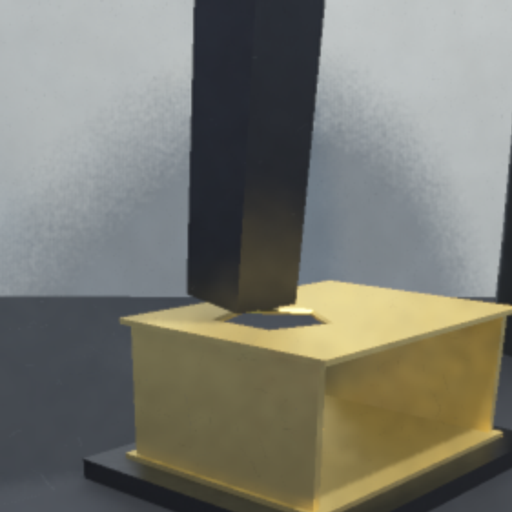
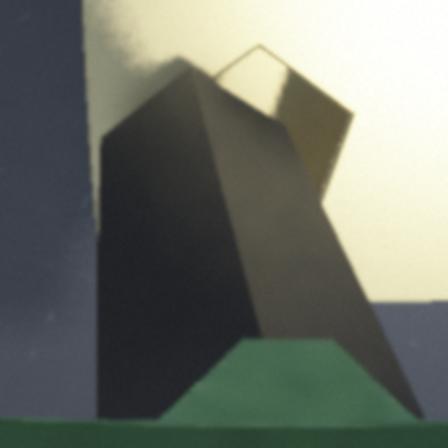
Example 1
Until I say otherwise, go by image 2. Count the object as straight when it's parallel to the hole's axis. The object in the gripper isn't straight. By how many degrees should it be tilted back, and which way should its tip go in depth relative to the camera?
4.8°, tip away from the camera

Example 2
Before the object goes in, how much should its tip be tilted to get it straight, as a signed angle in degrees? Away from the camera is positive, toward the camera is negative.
+4.8°

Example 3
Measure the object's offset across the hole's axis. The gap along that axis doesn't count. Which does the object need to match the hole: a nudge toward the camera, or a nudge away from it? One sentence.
It needs a nudge toward the camera.

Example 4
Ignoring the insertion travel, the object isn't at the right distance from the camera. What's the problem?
It's too far from the camera.

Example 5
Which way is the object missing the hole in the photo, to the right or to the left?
It's missing it to the left.

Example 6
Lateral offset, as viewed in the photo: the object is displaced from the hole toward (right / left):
Left

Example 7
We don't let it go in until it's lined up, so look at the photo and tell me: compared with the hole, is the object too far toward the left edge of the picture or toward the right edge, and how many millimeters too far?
Toward the left edge, 13.1 mm

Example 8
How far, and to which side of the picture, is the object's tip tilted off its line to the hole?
10.6° to the left
